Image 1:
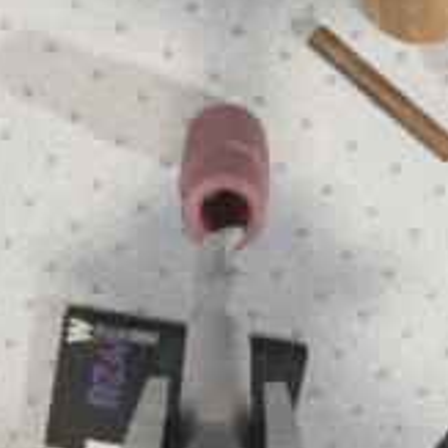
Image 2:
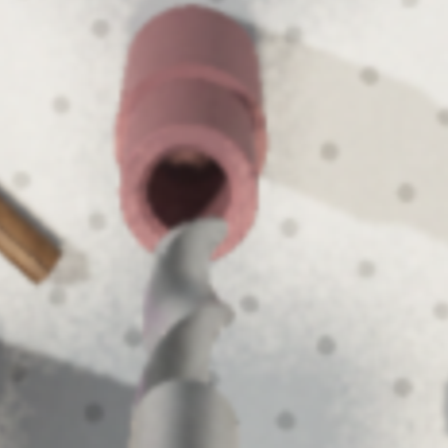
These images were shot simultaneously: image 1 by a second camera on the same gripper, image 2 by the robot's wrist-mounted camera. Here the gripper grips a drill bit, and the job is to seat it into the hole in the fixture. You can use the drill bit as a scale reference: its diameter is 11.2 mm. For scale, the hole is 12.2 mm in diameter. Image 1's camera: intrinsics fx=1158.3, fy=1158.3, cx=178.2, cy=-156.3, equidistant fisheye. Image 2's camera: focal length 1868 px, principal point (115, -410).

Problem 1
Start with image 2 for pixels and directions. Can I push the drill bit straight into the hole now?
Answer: Yes. It's lined up and straight, so guide it straight in.
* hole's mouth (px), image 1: (223, 214)
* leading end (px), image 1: (221, 240)
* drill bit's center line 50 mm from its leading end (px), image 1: (218, 331)
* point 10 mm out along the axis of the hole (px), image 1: (223, 228)
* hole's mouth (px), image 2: (188, 195)
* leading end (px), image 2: (190, 242)
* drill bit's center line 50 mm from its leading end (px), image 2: (185, 415)
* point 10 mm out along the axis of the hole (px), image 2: (188, 220)
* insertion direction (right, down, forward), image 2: [0.05, -0.01, 1.00]
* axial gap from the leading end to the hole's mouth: 18 mm
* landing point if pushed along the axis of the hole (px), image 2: (191, 196)
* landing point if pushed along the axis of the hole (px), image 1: (222, 214)
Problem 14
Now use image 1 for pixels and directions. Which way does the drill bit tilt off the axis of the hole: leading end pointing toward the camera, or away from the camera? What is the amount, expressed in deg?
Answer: away, 0.4°
